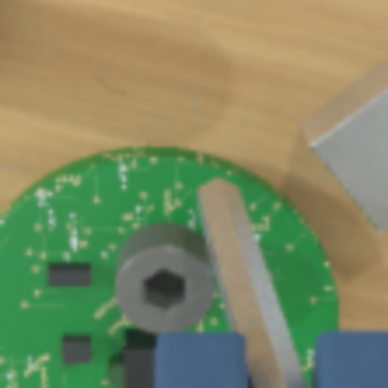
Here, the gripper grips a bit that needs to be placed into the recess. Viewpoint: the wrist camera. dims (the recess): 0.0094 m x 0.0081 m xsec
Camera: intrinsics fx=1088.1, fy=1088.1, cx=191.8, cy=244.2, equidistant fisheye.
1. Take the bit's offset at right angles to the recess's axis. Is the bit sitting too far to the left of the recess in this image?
No
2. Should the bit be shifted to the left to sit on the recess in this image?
Yes
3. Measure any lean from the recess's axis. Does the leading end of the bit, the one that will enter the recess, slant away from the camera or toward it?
toward
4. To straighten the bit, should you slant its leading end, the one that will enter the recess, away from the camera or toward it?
away
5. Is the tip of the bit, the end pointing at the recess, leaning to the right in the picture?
No
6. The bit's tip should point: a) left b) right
b
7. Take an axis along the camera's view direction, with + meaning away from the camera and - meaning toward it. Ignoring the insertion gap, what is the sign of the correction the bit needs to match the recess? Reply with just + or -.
+
